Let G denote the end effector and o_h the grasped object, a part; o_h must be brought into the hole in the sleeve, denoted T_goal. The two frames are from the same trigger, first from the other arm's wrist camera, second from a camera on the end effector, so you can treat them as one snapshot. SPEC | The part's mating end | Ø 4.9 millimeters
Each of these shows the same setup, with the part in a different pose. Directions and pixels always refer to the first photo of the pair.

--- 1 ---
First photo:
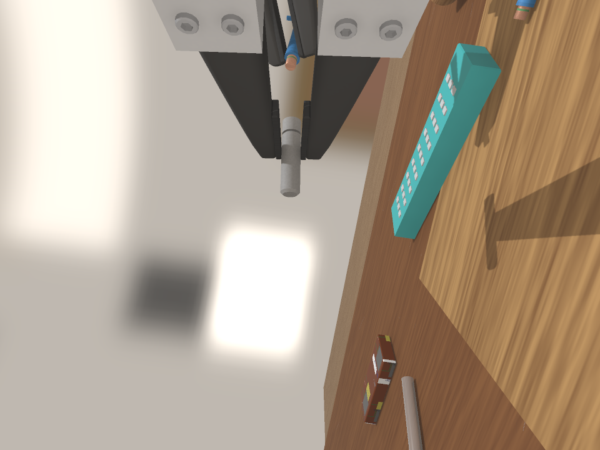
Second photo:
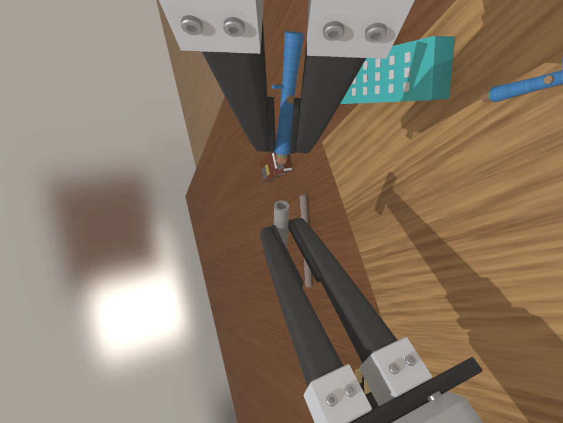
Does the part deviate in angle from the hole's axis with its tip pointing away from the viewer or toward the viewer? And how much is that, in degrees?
8 deg toward

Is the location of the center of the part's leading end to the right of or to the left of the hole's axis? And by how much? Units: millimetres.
1.3 mm left

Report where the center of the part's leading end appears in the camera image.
[290, 66]

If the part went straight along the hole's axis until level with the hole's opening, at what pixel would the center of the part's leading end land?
[288, 121]

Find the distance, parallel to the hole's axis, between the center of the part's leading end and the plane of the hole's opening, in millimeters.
28.9 mm

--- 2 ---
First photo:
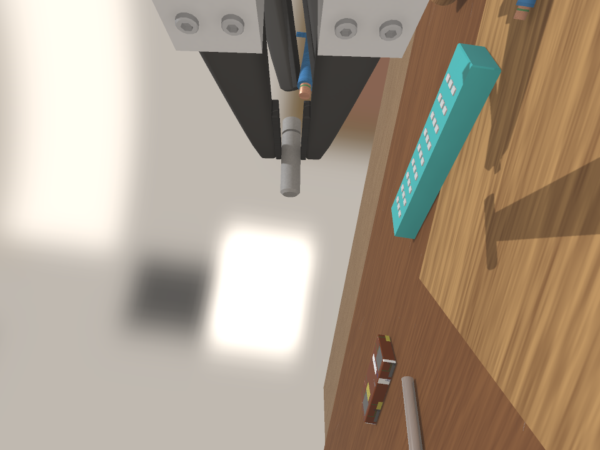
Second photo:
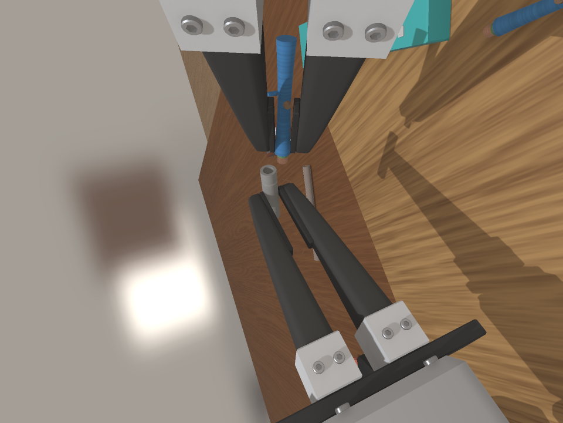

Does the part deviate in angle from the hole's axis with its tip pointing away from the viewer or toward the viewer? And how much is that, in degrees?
1 deg toward

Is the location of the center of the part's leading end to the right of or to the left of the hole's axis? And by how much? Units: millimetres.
5.2 mm right

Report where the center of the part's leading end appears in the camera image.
[304, 96]

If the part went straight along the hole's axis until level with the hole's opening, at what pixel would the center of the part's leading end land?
[304, 113]

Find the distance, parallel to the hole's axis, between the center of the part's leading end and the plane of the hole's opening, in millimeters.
8.6 mm

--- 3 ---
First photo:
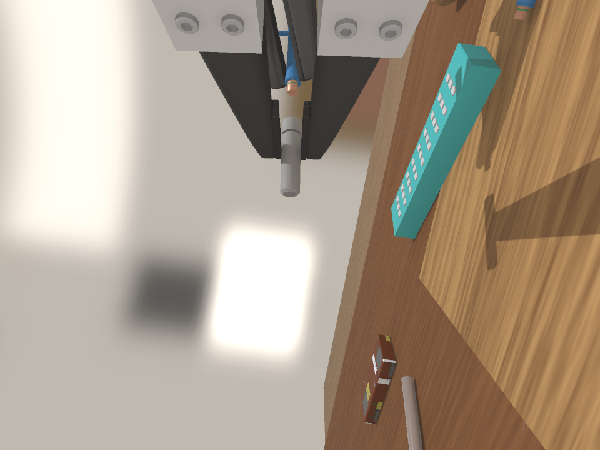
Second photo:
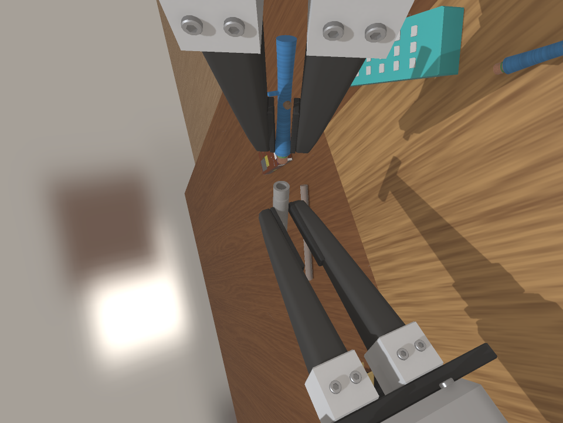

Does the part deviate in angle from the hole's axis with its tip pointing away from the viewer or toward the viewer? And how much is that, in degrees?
0 deg

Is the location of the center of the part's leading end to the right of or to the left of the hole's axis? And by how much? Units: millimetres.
0.0 mm

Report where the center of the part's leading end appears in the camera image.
[292, 92]

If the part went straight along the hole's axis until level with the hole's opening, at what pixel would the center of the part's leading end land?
[291, 121]

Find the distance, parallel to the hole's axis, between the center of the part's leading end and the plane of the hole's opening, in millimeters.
15.1 mm

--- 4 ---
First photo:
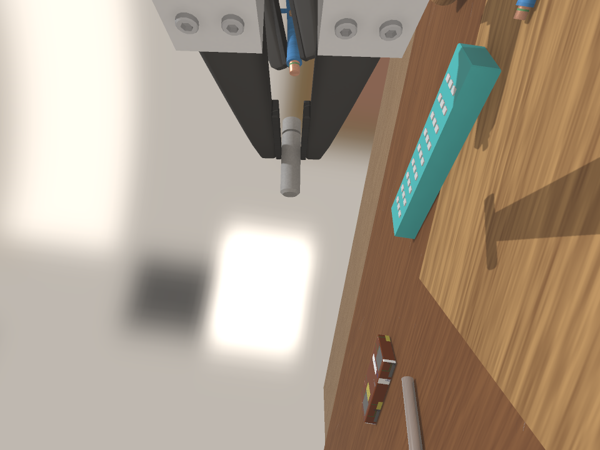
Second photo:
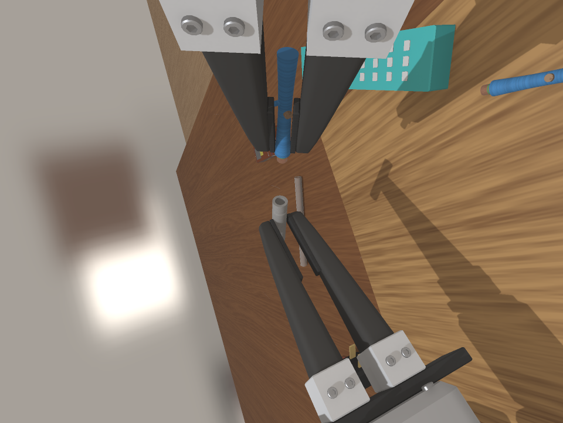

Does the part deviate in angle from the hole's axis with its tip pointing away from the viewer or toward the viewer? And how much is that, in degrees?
7 deg away

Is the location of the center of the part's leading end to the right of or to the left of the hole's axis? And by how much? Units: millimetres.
0.8 mm right

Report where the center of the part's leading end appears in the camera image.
[294, 73]

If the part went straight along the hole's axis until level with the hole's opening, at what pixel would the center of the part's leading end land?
[293, 123]

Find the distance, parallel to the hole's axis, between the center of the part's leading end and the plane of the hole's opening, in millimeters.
27.0 mm
